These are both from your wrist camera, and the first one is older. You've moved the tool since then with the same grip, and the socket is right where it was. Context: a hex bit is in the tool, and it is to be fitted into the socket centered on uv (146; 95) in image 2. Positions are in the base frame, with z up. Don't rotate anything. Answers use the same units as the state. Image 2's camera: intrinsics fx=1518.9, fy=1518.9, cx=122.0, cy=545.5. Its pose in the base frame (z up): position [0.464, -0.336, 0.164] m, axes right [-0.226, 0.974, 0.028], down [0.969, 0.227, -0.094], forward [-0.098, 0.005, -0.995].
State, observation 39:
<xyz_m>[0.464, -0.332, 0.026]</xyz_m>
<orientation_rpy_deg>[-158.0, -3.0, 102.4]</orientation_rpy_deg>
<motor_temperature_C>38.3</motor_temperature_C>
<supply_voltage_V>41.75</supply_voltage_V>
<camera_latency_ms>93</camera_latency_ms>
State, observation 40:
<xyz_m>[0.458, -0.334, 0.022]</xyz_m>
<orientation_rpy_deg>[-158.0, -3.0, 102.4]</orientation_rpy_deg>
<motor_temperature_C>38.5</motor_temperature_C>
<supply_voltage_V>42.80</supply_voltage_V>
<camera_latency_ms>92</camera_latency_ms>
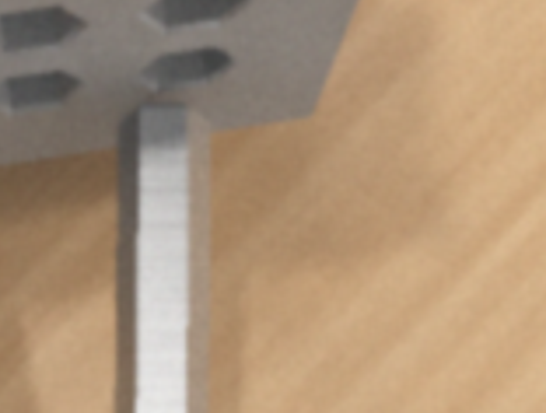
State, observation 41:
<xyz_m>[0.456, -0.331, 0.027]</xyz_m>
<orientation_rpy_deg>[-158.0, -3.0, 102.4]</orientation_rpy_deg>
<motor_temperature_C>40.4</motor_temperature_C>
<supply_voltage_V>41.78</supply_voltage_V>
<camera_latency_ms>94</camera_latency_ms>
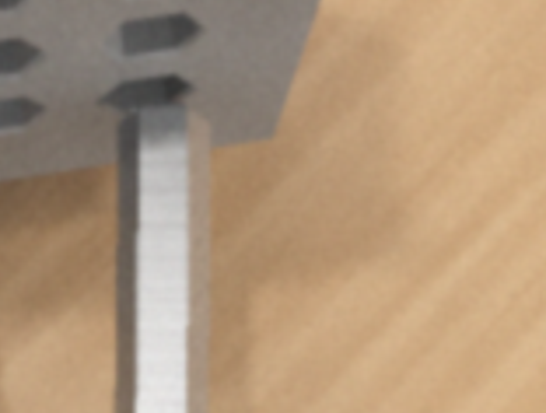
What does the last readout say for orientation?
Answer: [-158.0, -3.0, 102.4]
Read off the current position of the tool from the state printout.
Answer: [0.456, -0.331, 0.027]
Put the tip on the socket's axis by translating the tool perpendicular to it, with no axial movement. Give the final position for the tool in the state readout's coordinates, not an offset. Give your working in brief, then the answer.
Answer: Now at [0.456, -0.331, 0.027]
Move by [0.000, -0.001, 0.000]
x: 0.456 + 0.000 = 0.456
y: -0.331 - 0.001 = -0.332
z: 0.027 + 0.000 = 0.027
Final answer: [0.456, -0.332, 0.027]
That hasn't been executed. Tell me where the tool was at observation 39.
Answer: [0.464, -0.332, 0.026]
